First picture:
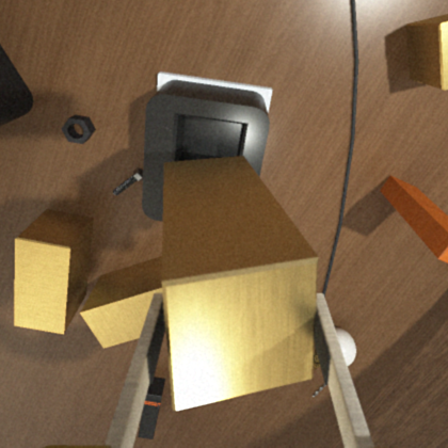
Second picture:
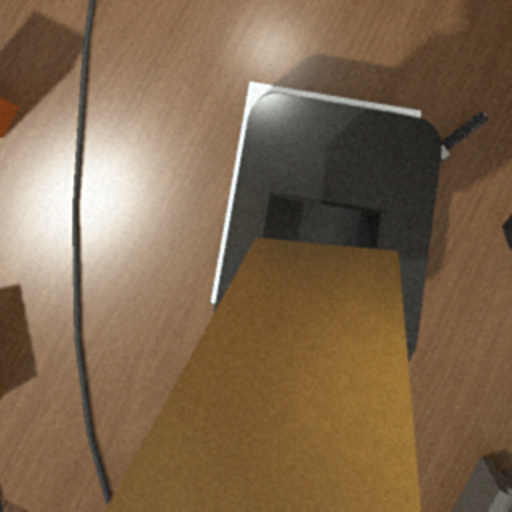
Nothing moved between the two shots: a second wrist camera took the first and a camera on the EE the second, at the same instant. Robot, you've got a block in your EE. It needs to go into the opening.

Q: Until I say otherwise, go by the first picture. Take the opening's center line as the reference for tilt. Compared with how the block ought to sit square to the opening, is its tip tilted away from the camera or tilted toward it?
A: Away from the camera

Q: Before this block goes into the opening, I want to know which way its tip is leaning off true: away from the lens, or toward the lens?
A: Away from the lens

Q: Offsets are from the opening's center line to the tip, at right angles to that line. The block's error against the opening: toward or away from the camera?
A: Away

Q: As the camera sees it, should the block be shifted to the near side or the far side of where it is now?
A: the near side

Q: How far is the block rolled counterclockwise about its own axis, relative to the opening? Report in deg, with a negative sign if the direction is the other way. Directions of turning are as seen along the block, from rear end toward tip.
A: 8

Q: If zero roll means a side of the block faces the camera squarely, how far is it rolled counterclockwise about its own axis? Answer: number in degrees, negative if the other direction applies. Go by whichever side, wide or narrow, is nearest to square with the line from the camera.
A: -12

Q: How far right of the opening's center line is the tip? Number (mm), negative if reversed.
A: 4.5

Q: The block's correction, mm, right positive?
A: -4.5 mm
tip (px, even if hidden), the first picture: [206, 195]
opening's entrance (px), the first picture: [207, 151]
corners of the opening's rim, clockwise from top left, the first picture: [177, 116], [244, 125], [235, 183], [172, 174]
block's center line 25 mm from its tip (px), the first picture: [212, 218]
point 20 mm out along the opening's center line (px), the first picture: [204, 165]
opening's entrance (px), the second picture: [319, 263]
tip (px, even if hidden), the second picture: [324, 312]
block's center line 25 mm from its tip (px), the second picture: [313, 375]
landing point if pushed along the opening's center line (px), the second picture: [309, 255]
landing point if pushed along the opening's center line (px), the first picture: [213, 155]

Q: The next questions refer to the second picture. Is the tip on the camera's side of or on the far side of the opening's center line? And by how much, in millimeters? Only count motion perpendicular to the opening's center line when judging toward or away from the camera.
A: 4.0 mm to the camera's side

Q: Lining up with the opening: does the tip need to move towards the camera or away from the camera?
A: away

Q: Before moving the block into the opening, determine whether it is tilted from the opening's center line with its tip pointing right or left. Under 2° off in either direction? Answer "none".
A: right

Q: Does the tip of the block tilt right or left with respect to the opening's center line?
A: right
